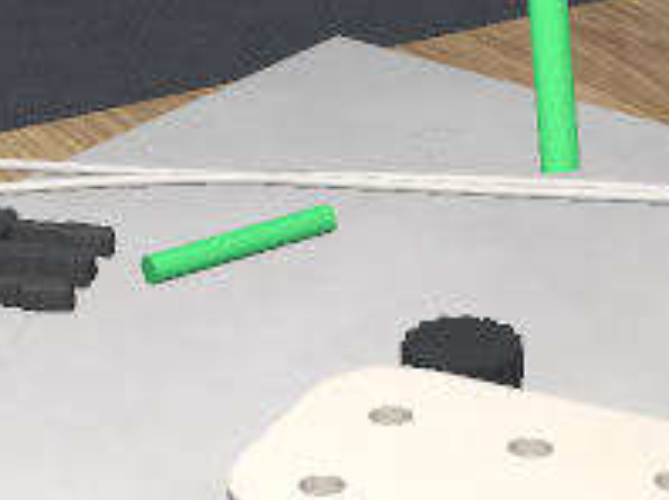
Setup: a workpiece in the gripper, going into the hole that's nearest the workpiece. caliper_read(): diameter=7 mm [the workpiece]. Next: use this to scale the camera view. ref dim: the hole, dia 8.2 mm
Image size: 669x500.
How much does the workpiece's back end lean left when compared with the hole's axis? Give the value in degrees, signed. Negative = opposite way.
6

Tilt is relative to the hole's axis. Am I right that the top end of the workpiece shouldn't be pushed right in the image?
No

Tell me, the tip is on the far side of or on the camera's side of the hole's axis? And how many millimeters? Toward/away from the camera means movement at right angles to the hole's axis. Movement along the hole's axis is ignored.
far side, 8.8 mm

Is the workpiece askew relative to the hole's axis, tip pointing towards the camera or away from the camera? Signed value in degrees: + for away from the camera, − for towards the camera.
-19

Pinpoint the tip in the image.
(560, 171)

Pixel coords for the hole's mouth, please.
(530, 446)

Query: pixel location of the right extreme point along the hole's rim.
(552, 447)

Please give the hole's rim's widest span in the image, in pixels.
44 px

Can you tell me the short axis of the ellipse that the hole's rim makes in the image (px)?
22 px

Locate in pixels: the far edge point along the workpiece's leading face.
(561, 169)

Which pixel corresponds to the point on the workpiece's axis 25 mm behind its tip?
(550, 30)

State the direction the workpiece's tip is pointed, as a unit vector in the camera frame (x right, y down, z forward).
[0.09, 0.98, 0.17]

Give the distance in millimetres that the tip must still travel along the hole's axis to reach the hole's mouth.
51.8 mm

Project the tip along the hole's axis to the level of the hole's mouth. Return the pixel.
(553, 424)
